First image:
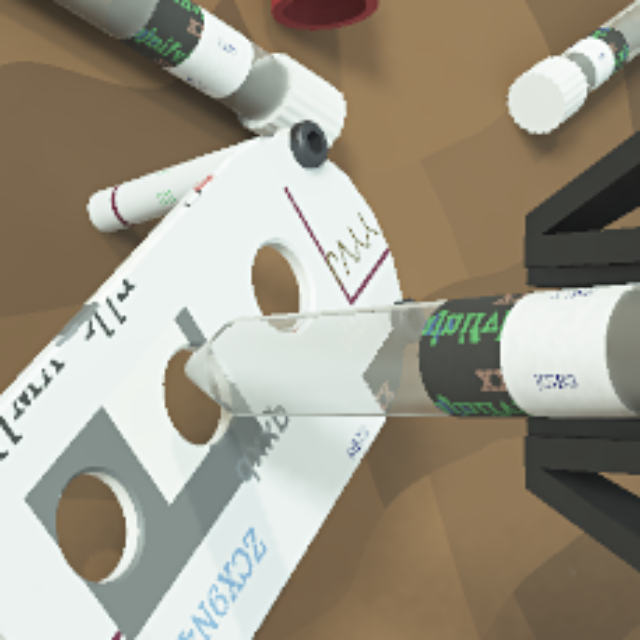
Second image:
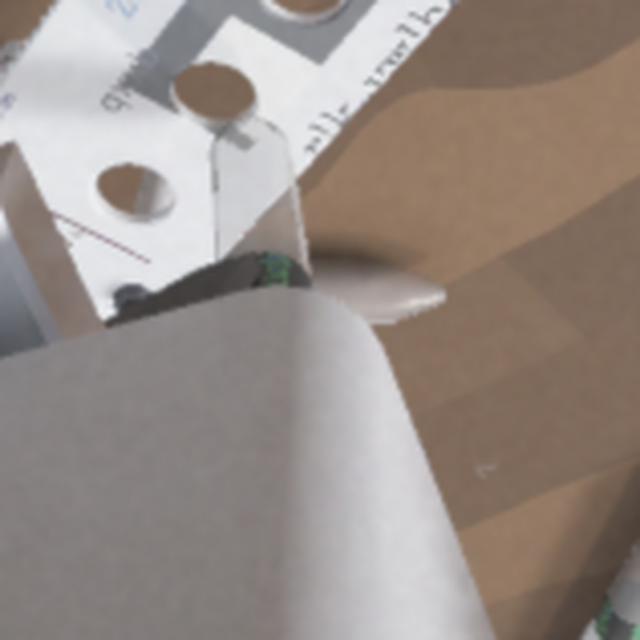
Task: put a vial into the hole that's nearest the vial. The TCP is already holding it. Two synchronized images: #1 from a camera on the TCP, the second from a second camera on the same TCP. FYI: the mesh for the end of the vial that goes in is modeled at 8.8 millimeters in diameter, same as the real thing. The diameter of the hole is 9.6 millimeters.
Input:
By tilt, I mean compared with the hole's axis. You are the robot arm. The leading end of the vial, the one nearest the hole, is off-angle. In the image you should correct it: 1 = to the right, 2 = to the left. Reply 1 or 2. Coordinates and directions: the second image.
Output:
1

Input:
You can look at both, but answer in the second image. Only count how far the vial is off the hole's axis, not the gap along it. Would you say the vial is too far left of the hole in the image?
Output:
No

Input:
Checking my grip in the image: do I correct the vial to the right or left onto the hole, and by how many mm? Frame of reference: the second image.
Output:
Left, 4.1 mm

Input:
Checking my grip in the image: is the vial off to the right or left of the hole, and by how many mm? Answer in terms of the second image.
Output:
Right, 4.1 mm

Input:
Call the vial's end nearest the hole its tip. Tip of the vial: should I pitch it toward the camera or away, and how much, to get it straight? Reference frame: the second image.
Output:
Toward, 13°

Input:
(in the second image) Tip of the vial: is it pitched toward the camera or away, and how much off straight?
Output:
Away, 13°

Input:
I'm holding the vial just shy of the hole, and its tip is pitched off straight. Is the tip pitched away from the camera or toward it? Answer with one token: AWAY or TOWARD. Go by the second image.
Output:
AWAY
